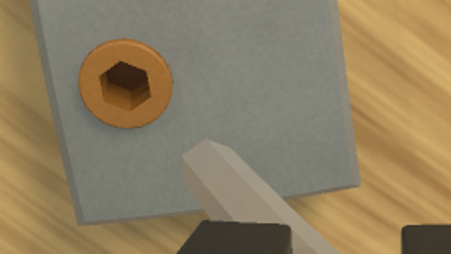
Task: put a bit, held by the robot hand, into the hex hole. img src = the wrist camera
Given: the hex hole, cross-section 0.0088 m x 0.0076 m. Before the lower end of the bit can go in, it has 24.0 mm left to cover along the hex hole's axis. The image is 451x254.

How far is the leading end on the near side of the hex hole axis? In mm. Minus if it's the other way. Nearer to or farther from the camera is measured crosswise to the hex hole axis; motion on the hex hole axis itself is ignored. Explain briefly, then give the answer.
Leading end at [206, 164], hex hole at [125, 86]
Gap along the axis ≈ 24.0 mm
Pushed straight in, it lands at [199, 100]
Its miss has a component of 9.9 px to the far side
Scale that way ≈ 5.87 px/mm
Offset = 9.9 / 5.87 = 1.7 mm
So: -1.7

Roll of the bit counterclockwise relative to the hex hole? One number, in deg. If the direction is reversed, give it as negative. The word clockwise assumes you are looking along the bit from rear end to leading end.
-6

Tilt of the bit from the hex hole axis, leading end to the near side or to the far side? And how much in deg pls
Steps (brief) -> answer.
Leading end at [206, 164]
10 mm back along its center line: [232, 194]
If it were straight, that would be at [210, 199]
The difference has a component of 3.9 px to the near side
At about 7.11 px/mm, that's 3.9 / 7.11 = 0.5 mm
Its rear end leans asin(0.5 / 10) = 3° that way, so its leading end points to the far side
So: Far side, 3°

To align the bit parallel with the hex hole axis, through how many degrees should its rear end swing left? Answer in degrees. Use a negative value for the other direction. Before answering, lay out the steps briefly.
Leading end at [206, 164]
10 mm back along its center line: [232, 194]
If it were straight, that would be at [210, 199]
The difference has a component of 21.9 px right
At about 8.31 px/mm, that's 21.9 / 8.31 = 2.6 mm
Its rear end leans asin(2.6 / 10) = 15° that way, so its leading end points left
So: 15

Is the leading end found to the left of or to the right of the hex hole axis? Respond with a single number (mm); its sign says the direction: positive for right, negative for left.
11.7

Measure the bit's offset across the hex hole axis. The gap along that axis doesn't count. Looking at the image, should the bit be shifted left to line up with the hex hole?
Yes
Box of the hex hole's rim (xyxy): [99, 61, 150, 110]
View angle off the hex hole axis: 21°
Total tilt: 16°
